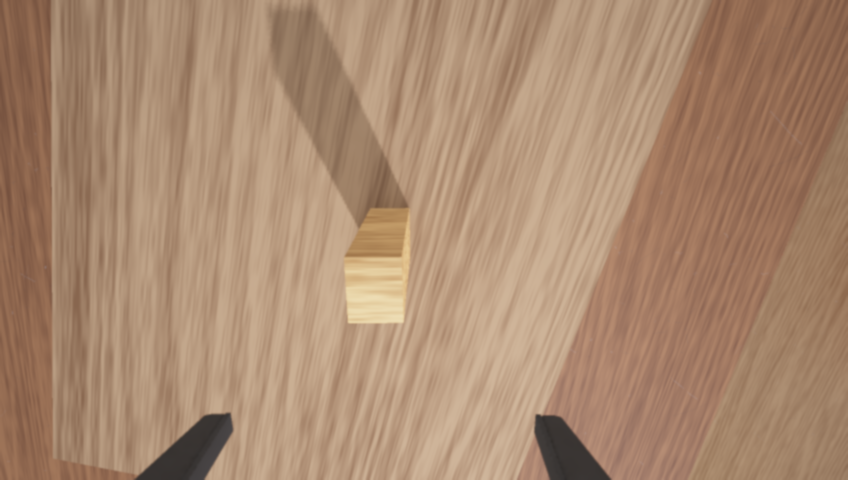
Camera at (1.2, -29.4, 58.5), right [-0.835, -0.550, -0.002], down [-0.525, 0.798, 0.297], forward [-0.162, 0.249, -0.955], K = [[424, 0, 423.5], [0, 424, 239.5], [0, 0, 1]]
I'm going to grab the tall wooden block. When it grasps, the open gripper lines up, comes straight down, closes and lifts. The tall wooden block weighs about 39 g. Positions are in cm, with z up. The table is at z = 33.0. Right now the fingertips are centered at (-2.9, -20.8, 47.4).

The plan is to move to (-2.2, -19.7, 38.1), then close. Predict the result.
The fingers miss it, and close on air.
